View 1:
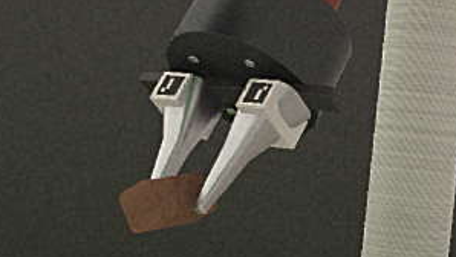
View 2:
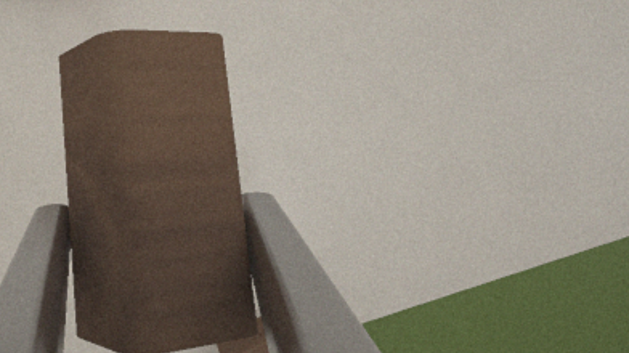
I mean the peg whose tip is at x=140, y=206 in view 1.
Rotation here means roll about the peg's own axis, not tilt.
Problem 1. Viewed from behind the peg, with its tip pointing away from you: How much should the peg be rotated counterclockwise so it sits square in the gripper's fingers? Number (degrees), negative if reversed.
30
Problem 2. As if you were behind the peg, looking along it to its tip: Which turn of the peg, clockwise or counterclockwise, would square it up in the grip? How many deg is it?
counterclockwise, 30 degrees
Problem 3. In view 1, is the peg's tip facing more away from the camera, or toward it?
toward
